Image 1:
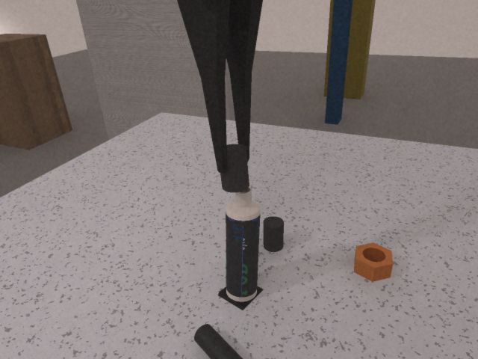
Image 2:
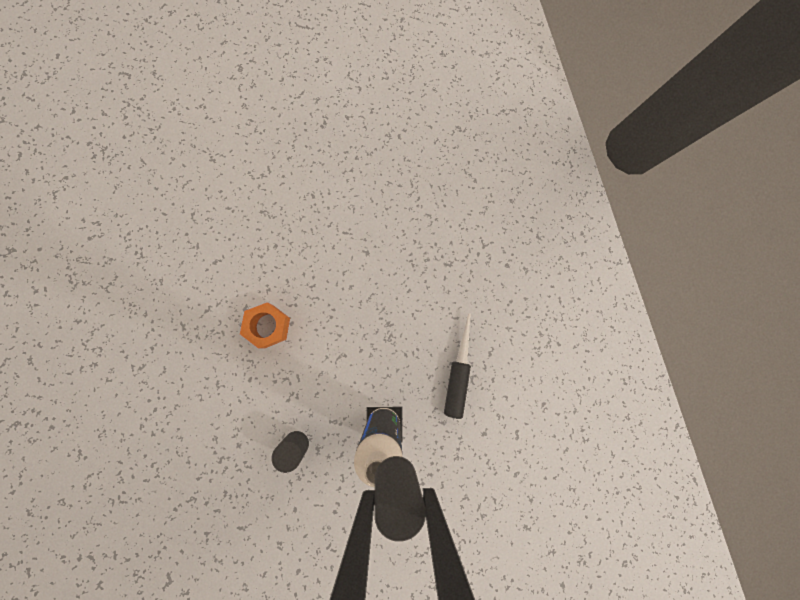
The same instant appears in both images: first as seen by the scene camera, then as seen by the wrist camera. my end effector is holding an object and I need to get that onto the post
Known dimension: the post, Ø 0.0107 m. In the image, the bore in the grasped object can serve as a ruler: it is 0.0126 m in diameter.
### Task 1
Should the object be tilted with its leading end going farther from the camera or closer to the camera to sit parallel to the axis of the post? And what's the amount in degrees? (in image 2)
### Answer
farther, 4.5°
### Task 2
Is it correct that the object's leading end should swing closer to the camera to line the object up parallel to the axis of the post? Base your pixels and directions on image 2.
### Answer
no
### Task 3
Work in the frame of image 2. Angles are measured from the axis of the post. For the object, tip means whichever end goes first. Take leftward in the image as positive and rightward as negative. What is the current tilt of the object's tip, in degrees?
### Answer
3.8°
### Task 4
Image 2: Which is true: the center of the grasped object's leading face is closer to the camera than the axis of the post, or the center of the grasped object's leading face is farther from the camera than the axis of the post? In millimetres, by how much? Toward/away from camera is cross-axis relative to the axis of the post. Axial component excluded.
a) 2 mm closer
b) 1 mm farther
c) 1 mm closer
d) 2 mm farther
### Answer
c
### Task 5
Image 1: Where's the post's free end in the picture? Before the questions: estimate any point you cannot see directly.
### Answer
[243, 189]
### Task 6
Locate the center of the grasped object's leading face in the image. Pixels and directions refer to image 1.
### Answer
[235, 186]
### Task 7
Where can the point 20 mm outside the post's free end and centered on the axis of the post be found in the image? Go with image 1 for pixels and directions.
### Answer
[244, 159]
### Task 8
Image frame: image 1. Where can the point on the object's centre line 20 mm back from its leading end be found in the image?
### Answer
[232, 155]
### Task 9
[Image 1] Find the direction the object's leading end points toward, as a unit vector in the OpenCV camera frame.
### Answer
[0.09, 0.90, 0.43]
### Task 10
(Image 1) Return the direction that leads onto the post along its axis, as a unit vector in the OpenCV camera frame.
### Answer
[-0.01, 0.90, 0.43]
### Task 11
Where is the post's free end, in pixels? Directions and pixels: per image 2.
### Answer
[376, 472]
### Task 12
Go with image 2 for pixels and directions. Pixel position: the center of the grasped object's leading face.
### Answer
[395, 477]
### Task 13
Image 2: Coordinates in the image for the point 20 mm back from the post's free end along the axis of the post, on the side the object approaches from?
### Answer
[373, 495]
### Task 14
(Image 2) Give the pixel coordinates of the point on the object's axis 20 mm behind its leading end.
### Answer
[399, 506]
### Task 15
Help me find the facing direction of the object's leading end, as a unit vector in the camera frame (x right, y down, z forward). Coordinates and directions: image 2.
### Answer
[-0.08, 0.07, 0.99]
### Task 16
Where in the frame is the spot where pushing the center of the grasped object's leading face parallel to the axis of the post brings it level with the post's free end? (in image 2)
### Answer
[395, 472]
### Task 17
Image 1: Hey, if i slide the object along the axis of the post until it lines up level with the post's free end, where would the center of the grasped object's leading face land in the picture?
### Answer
[235, 193]
